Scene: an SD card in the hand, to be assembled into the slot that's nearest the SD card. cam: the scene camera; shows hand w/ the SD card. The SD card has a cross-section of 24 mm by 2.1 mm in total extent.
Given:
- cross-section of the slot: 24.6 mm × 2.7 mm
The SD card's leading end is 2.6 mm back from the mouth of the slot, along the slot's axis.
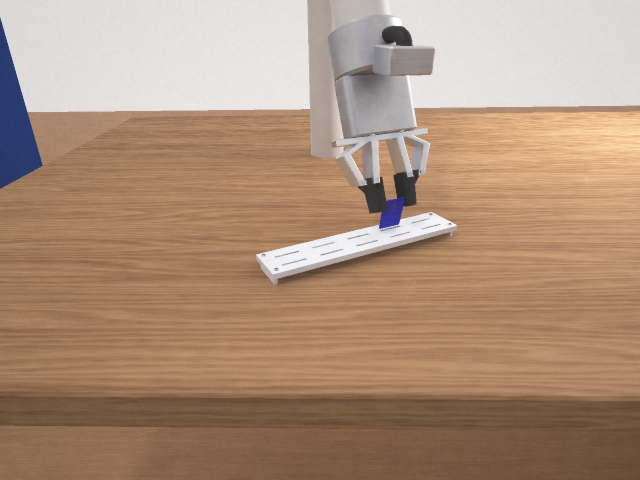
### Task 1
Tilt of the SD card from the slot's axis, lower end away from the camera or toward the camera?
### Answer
away

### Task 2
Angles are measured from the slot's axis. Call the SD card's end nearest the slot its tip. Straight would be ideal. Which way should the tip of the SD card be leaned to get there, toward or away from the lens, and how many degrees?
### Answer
Toward the lens, 8°

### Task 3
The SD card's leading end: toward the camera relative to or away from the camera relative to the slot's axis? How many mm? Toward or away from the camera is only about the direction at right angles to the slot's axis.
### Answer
Hard to tell from this view: probably between 10 mm toward and 1 mm away. I'd look again from closer, or from another side.

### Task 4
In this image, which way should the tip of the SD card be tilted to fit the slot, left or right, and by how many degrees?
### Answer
Right, 7 degrees

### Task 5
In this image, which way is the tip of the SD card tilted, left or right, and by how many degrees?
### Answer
Left, 7 degrees
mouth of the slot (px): [390, 228]
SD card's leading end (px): [389, 226]
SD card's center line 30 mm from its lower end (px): [394, 201]
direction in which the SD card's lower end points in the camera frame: [-0.09, 0.81, 0.58]
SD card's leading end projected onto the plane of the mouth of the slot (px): [388, 228]
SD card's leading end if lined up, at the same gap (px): [390, 225]
